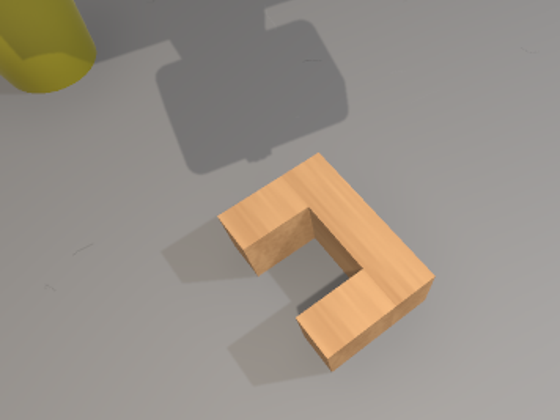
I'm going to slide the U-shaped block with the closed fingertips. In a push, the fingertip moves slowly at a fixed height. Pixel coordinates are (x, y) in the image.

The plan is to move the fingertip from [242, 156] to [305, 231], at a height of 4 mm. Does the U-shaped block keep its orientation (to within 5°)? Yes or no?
Yes
